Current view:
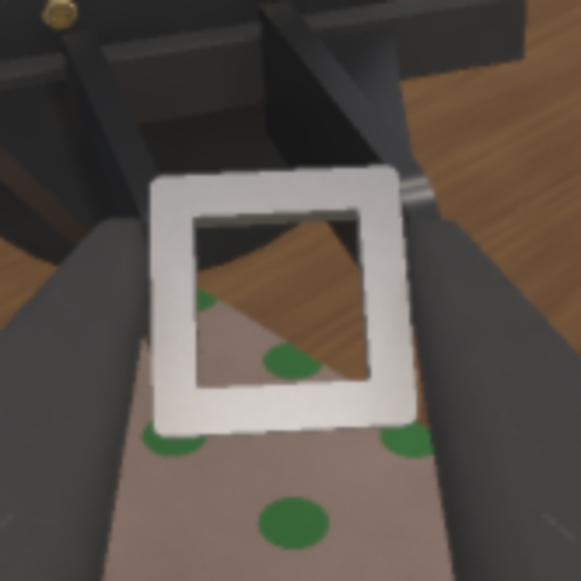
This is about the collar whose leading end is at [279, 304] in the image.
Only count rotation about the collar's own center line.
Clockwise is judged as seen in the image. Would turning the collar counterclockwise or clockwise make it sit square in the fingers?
clockwise
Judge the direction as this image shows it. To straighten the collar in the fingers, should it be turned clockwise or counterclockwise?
clockwise
